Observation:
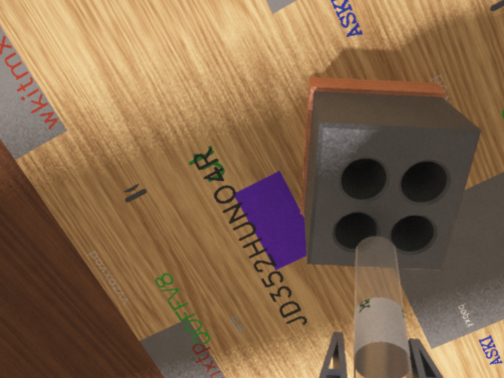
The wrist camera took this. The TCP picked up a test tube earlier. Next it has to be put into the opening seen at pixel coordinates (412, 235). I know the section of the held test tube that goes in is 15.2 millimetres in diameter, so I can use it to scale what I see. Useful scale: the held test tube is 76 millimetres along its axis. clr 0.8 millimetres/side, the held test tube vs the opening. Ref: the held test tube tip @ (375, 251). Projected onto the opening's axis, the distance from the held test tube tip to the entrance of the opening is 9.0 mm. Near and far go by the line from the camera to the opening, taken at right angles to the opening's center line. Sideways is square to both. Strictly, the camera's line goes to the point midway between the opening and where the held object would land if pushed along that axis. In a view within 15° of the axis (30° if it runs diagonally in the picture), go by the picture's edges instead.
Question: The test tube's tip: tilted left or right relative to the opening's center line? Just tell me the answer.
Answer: Right
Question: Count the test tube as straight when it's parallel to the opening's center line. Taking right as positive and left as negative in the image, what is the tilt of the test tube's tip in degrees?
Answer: 7°
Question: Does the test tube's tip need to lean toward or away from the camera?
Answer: It needs to lean toward the camera.
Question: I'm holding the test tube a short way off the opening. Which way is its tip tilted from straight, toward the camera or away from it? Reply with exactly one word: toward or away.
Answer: away
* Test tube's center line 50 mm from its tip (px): (381, 346)
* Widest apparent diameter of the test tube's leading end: 37 px
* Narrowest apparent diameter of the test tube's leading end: 30 px
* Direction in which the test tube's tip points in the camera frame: [0.16, -0.48, 0.86]
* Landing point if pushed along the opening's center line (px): (371, 239)
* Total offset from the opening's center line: 16.1 mm
